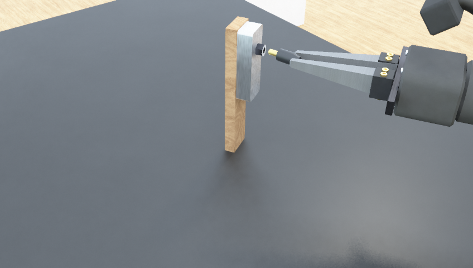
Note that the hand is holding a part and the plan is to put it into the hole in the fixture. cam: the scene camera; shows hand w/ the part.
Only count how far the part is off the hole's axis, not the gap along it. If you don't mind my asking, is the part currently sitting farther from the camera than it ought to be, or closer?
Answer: closer

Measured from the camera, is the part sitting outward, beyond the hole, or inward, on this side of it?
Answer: Inward
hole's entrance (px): (264, 50)
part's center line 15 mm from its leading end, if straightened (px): (284, 54)
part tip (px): (269, 51)
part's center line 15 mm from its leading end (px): (282, 55)

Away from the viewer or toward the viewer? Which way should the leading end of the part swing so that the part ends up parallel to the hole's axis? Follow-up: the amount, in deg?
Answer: Can't tell exactly from this view: probably between 33 deg toward and 2 deg away. A closer look or another angle would help.
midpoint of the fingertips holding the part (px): (292, 58)
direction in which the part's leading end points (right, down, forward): [-0.82, -0.34, 0.46]
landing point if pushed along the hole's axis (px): (257, 48)
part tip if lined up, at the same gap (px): (275, 52)

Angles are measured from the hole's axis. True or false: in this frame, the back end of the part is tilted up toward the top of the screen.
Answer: False

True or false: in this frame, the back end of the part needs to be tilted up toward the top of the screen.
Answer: True
